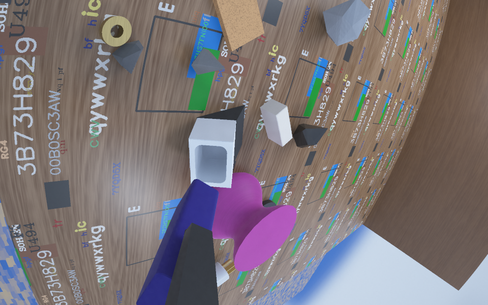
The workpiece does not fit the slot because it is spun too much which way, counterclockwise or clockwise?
clockwise

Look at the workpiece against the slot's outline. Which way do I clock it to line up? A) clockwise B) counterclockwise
B

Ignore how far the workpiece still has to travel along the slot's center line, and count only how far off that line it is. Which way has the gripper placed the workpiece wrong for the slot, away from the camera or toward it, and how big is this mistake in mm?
Away from the camera, 2 mm.

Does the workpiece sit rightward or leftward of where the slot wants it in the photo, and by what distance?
Leftward, 4 mm

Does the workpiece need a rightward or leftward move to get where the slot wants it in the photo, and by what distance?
Rightward, 4 mm

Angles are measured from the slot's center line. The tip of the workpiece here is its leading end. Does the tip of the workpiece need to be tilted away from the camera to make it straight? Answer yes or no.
no
